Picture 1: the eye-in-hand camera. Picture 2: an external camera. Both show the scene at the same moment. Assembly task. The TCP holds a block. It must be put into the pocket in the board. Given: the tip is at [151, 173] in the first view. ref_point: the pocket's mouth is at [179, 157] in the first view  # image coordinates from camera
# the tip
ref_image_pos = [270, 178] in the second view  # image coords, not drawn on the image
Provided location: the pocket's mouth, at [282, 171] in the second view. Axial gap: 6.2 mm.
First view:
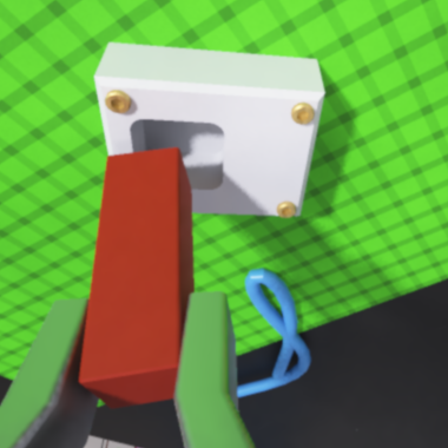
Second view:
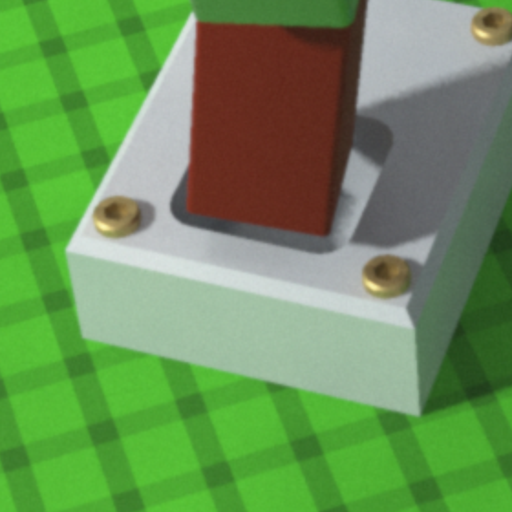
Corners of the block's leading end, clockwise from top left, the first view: [108, 155], [177, 147], [190, 189], [128, 197]
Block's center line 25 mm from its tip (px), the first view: [148, 249]
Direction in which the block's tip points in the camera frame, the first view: [-0.16, -0.77, 0.62]
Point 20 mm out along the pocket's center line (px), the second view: [271, 66]
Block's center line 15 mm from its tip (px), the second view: [277, 94]
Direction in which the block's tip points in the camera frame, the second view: [-0.08, 0.72, 0.69]
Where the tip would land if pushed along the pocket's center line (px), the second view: [274, 209]
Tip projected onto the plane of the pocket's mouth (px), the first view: [154, 159]

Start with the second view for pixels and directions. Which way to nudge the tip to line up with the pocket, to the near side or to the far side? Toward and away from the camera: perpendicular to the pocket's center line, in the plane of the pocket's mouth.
Far side

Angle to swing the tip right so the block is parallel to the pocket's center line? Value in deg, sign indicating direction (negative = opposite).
8

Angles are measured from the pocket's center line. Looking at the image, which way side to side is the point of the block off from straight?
Left

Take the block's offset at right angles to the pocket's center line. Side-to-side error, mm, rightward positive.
-1.7 mm

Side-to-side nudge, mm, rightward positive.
1.7 mm

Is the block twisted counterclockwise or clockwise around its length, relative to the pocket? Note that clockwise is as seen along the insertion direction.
Counterclockwise

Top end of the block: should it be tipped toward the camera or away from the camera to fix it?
toward

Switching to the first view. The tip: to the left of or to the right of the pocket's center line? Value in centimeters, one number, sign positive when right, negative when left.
-0.65

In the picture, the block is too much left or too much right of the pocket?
Too much left
